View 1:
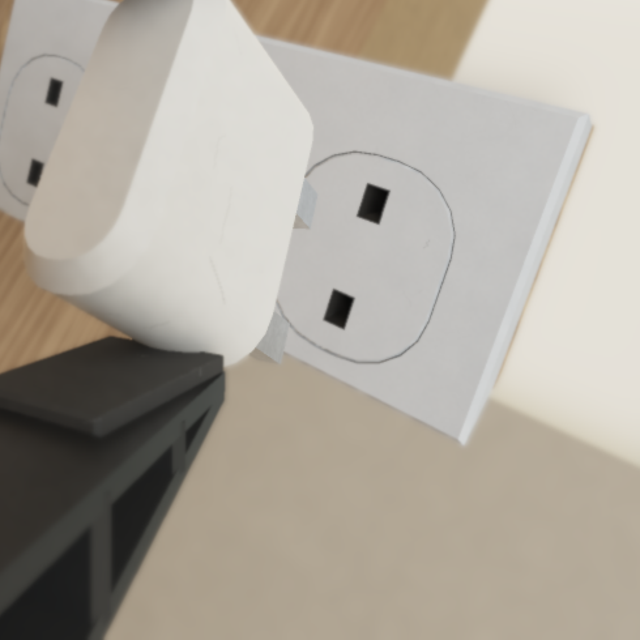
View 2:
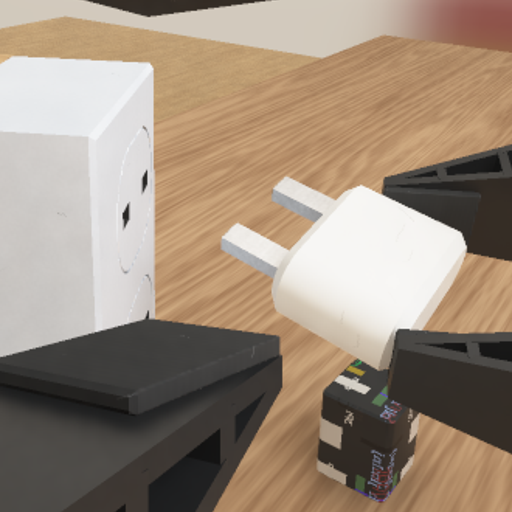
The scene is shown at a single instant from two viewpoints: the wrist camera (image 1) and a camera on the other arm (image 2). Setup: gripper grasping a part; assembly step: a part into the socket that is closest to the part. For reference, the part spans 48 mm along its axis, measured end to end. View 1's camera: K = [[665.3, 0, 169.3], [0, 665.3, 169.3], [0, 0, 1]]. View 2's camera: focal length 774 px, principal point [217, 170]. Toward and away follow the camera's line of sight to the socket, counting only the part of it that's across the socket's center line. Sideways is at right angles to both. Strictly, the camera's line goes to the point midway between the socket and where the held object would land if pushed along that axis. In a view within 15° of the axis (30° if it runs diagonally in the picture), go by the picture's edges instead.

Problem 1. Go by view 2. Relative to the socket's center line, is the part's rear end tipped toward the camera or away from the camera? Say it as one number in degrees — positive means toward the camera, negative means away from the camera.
21
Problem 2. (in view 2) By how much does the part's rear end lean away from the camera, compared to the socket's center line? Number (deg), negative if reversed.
-21
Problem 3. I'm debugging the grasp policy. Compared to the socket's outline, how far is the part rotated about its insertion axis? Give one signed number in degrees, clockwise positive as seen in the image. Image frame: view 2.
-18°
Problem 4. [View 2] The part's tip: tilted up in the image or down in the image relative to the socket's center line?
Up
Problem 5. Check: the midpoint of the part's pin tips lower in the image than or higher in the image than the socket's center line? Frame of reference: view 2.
Lower
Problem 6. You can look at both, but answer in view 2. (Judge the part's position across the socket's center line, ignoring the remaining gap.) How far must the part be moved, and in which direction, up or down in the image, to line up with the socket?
1.2 mm up
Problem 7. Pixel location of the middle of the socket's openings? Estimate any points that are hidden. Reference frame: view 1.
[355, 257]
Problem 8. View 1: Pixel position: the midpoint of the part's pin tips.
[290, 275]
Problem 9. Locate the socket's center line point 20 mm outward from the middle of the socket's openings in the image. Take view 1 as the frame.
[318, 270]
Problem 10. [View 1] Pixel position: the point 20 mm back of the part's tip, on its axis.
[231, 219]
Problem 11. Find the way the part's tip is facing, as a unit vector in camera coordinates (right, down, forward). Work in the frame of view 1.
[0.53, 0.49, 0.69]
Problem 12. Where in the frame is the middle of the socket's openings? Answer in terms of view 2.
[135, 198]
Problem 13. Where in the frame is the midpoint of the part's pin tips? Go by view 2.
[253, 210]
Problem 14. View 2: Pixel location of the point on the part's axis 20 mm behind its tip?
[323, 247]
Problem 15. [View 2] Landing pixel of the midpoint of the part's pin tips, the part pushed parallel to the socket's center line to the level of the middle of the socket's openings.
[135, 202]
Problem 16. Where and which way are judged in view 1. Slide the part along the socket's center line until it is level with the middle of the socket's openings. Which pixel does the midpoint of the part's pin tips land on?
[349, 254]
